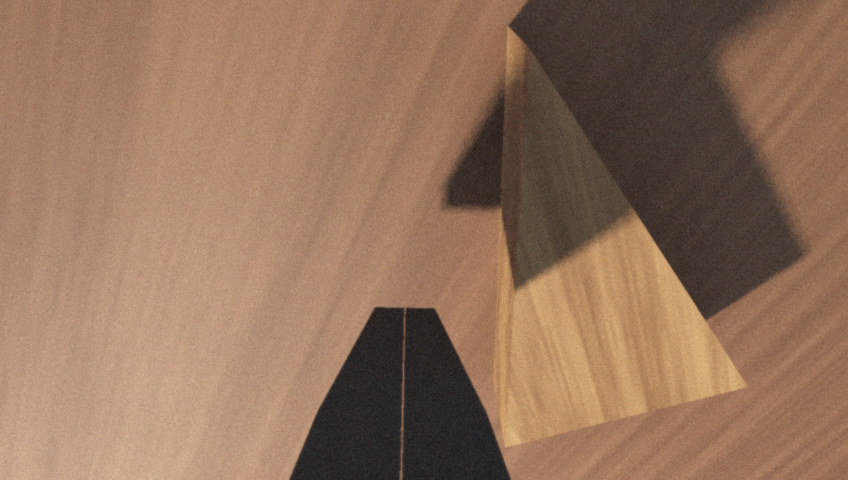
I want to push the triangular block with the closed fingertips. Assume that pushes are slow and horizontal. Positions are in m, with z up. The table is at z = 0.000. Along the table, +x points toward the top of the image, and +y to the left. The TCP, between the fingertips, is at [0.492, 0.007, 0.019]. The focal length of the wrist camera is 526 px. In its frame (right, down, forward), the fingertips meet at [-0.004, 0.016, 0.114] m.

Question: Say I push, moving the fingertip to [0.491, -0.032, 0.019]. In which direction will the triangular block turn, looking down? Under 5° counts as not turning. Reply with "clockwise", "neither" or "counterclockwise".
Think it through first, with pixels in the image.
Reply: The push goes from [404, 315] to [585, 317].
In the image, it goes mostly right.
The center of mass is at [584, 295]. Projected to the push's height, it's at [593, 315].
The push's line passes through the center of mass.
Pushing right, through the center of mass, slides it with almost no turn.
Answer: neither
